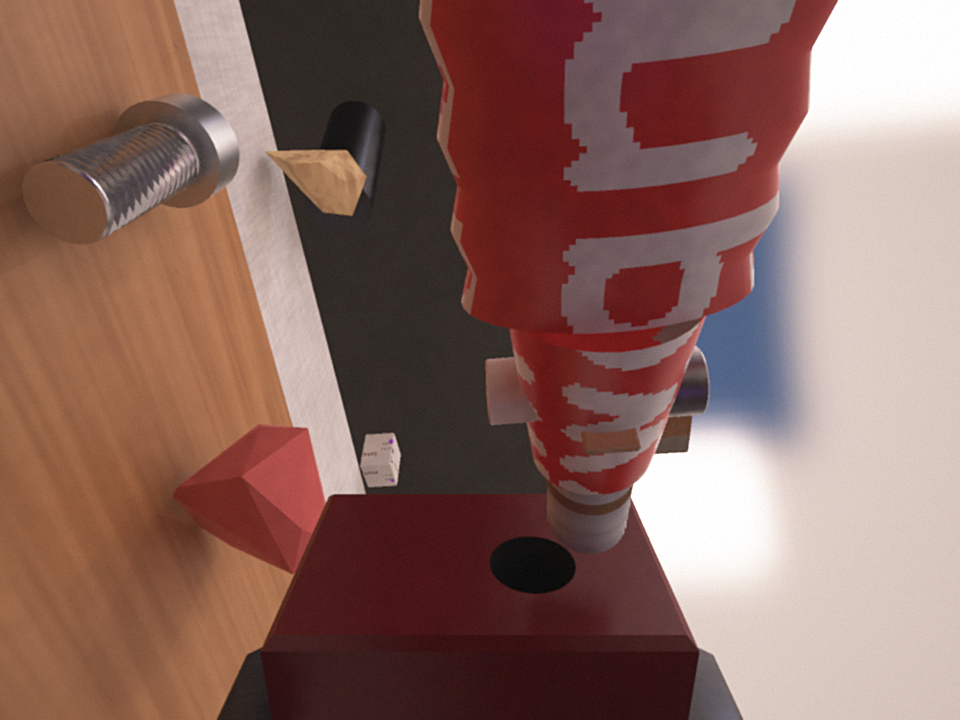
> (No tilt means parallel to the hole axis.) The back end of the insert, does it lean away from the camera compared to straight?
No
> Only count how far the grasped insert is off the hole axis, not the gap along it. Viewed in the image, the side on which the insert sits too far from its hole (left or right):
Right
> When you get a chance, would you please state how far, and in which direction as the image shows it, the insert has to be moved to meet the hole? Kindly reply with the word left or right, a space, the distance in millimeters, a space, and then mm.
left 4 mm
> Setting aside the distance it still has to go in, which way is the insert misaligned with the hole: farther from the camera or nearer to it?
Farther
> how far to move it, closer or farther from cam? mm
closer, 1 mm
